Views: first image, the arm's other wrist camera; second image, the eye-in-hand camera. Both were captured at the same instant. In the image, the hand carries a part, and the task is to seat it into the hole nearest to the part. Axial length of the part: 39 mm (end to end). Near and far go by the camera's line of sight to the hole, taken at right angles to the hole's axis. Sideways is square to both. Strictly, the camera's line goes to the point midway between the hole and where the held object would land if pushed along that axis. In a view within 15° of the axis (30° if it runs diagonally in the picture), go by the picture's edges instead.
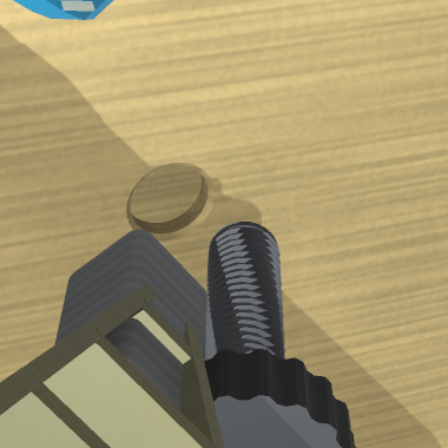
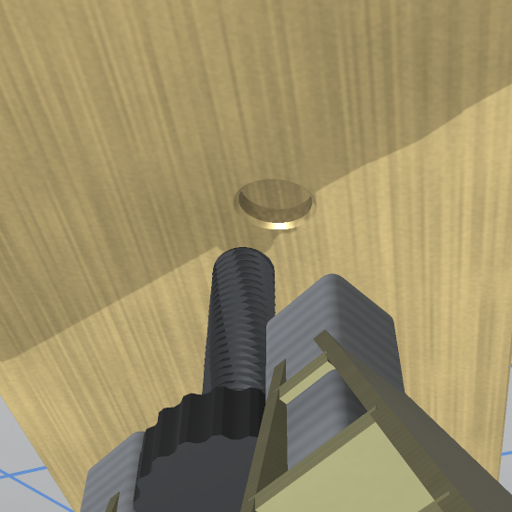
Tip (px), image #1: (243, 250)
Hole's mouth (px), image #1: (171, 202)
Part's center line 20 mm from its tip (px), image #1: (244, 357)
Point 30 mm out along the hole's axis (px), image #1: (270, 378)
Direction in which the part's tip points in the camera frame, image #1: [0.00, -0.38, 0.92]
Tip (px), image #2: (243, 271)
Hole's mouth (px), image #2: (275, 205)
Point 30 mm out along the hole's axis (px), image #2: (259, 431)
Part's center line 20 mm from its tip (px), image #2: (239, 377)
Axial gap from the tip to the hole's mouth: 5.1 mm
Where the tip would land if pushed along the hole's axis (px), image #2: (246, 238)
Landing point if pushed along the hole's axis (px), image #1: (228, 224)
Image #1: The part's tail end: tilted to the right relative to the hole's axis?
No
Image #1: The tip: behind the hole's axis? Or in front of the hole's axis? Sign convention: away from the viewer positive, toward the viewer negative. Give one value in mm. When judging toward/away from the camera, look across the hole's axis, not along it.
7.0
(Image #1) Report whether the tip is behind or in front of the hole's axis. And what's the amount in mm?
Behind, 7.0 mm
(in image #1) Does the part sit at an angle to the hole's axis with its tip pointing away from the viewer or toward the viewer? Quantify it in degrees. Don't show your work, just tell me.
Away, 14°
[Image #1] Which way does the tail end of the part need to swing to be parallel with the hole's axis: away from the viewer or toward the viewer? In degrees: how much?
Away, 14°
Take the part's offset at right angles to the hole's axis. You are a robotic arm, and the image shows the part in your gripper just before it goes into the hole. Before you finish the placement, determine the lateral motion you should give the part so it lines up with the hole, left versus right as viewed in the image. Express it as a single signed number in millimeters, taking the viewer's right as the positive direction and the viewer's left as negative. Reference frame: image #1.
-4.2 mm
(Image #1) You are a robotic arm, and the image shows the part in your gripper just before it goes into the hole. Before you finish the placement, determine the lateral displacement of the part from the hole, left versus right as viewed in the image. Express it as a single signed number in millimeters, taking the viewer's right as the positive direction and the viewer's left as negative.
+4.2 mm
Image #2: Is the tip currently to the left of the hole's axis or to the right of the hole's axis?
Left
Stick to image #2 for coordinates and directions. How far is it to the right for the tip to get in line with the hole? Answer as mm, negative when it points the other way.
3.2
